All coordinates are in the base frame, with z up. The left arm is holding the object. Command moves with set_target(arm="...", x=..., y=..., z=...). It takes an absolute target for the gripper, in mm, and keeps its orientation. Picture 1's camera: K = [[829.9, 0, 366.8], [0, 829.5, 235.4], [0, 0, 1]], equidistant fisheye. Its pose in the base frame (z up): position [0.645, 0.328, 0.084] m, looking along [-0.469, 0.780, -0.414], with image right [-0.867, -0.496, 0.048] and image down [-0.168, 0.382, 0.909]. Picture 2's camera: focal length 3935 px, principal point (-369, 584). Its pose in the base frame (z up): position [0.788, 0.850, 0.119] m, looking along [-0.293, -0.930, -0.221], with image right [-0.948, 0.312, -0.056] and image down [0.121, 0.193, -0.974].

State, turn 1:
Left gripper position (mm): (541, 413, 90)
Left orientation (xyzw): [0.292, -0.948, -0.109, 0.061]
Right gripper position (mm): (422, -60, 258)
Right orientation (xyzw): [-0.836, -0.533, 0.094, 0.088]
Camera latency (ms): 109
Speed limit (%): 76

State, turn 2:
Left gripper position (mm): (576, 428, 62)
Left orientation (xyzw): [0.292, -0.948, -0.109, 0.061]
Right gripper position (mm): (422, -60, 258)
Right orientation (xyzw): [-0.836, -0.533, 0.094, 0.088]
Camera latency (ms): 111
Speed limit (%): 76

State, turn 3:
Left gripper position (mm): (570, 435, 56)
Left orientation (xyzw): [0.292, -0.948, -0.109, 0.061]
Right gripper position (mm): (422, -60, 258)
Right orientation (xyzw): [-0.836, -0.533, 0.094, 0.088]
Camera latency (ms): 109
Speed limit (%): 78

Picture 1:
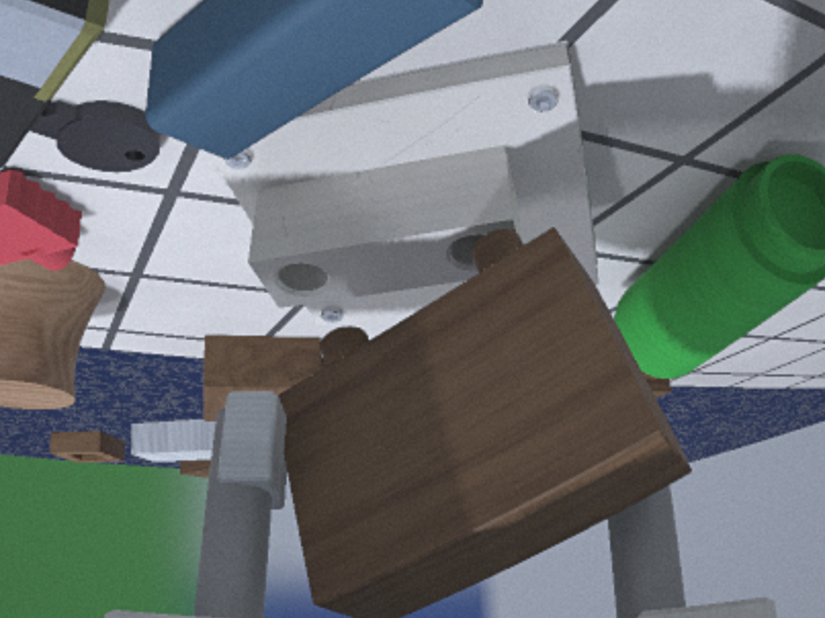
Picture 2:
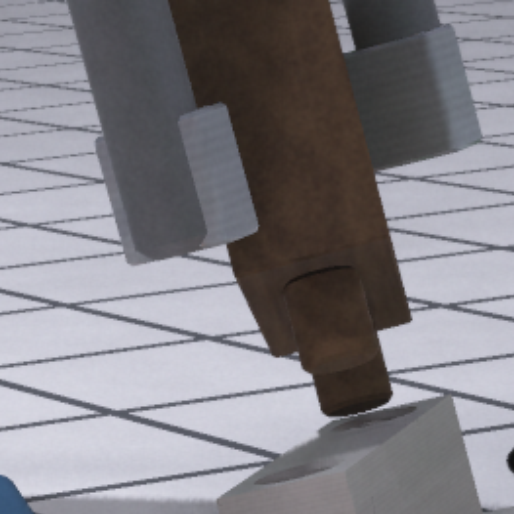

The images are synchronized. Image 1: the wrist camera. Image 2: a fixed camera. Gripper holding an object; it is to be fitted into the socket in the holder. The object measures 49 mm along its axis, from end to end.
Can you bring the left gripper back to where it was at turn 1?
set_target(arm="left", x=541, y=413, z=90)

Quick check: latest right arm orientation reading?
[-0.836, -0.533, 0.094, 0.088]

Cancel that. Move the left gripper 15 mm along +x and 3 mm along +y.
set_target(arm="left", x=585, y=438, z=56)
